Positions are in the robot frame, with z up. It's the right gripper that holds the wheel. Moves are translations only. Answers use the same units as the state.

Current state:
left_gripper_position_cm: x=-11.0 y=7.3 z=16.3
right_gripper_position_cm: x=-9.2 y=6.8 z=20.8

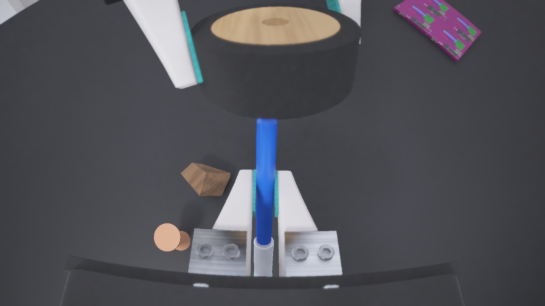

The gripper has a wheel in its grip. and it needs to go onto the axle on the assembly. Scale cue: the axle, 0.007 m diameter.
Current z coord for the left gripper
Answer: 16.3
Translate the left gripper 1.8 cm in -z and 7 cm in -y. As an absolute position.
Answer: x=-11.0 y=0.3 z=14.5
